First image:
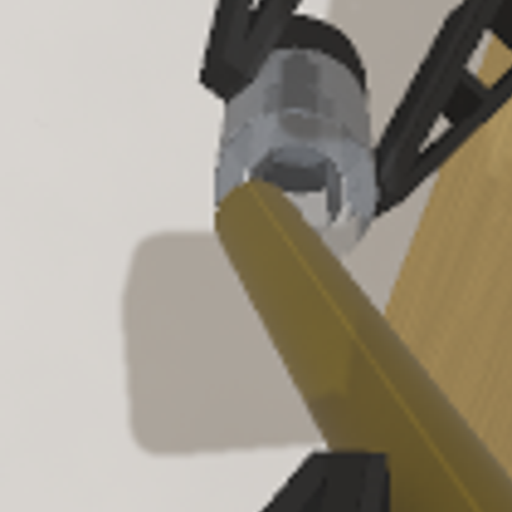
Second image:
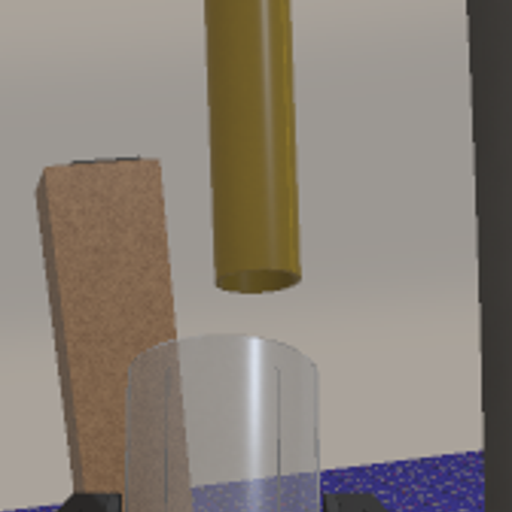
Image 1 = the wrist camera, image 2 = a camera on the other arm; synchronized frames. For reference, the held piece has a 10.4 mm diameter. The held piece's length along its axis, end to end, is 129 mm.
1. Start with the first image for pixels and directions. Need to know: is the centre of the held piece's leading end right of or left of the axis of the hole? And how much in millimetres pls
Left, 4.9 mm

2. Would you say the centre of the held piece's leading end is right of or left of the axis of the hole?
Left

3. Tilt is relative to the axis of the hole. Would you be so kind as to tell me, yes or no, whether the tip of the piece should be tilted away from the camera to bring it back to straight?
No

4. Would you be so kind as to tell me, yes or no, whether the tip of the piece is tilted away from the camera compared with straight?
Yes
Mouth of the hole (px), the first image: [295, 192]
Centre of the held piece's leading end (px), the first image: [256, 222]
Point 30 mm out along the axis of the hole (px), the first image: [293, 279]
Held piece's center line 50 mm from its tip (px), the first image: [324, 327]
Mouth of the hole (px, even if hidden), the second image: [222, 374]
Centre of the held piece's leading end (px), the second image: [257, 281]
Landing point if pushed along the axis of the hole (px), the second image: [258, 382]
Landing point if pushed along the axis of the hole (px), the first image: [258, 187]

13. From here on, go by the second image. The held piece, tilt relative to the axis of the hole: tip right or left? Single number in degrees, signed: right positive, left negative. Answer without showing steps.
2

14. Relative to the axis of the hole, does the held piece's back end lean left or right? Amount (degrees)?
Left, 2°

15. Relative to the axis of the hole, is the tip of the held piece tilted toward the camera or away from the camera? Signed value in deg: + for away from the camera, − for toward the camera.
13
